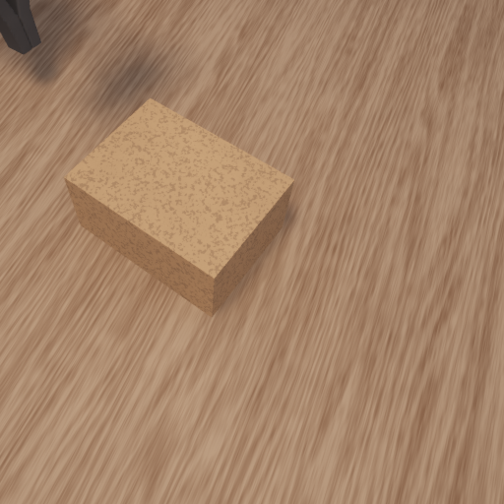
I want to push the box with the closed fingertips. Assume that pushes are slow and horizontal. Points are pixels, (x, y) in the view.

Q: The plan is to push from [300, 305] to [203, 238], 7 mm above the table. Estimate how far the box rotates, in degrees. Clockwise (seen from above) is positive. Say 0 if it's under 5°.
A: 0
